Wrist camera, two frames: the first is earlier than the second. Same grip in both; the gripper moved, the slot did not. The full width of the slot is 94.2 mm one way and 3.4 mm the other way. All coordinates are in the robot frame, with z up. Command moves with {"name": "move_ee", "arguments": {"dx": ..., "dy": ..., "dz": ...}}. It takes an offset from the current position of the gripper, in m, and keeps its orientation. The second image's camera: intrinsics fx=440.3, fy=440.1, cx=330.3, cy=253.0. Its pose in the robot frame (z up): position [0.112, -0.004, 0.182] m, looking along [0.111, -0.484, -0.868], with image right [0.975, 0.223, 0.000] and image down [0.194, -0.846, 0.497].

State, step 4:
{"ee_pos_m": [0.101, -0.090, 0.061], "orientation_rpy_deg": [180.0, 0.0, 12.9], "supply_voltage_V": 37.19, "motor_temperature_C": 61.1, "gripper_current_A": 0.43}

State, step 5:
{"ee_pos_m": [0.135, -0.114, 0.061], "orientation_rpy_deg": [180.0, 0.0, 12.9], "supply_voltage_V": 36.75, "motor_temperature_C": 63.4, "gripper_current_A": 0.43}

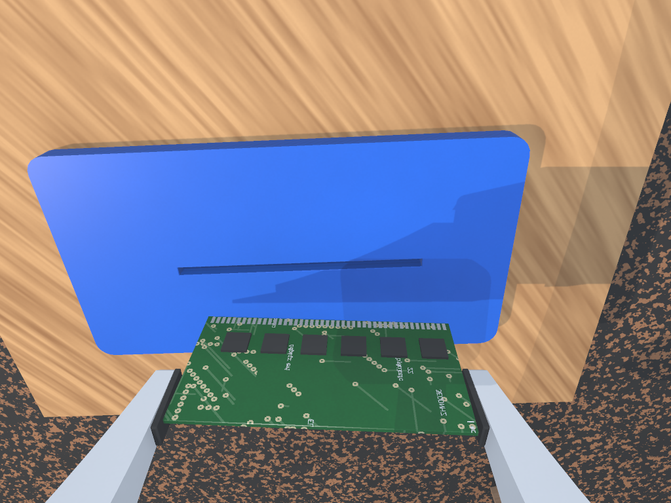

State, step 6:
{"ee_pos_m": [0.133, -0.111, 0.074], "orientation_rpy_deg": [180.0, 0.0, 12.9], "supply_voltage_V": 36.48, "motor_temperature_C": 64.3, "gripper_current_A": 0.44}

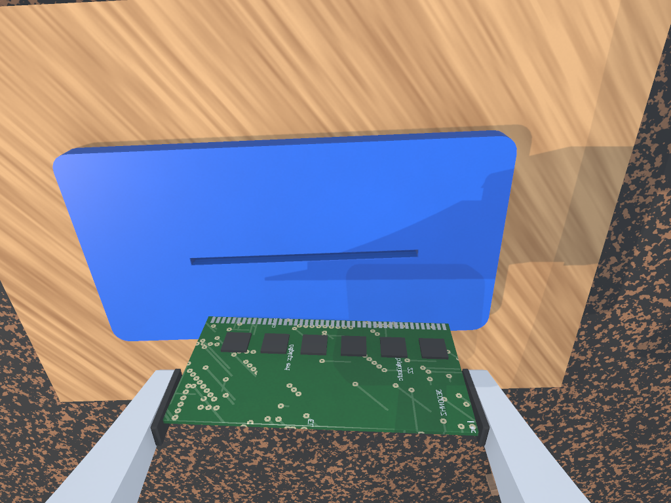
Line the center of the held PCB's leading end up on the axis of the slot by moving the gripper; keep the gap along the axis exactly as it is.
{"name": "move_ee", "arguments": {"dx": -0.013, "dy": 0.012, "dz": 0.000}}

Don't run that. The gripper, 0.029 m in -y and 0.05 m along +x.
{"name": "move_ee", "arguments": {"dx": 0.050, "dy": -0.029, "dz": 0.000}}
